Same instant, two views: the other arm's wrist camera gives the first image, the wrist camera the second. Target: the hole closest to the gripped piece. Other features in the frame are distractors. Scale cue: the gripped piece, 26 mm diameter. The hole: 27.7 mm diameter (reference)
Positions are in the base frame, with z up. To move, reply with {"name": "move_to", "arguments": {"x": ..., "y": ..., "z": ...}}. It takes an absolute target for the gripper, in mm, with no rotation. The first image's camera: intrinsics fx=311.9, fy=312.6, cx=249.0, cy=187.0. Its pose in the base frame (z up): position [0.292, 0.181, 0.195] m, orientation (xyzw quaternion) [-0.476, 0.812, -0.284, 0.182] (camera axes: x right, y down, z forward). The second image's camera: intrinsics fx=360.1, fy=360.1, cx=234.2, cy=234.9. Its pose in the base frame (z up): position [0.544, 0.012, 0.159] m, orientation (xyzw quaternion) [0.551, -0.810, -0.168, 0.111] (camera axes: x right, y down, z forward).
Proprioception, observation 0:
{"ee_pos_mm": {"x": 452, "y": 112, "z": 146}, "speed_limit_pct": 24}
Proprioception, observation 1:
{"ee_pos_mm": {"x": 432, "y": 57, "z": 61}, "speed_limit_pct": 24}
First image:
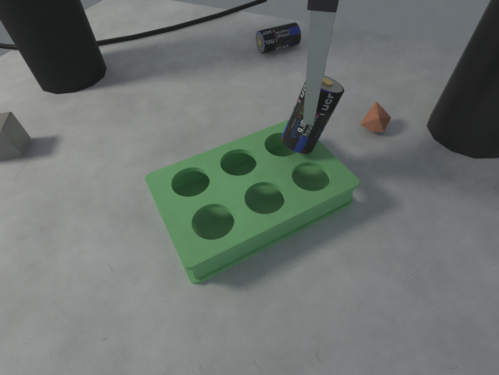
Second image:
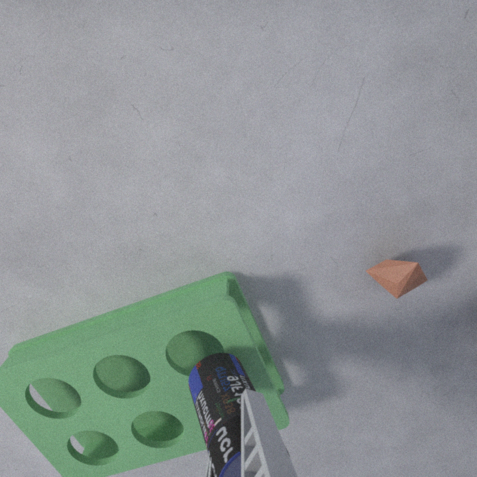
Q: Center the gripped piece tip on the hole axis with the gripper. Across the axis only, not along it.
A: {"name": "move_to", "arguments": {"x": 442, "y": 64, "z": 61}}
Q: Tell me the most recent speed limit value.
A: 24%
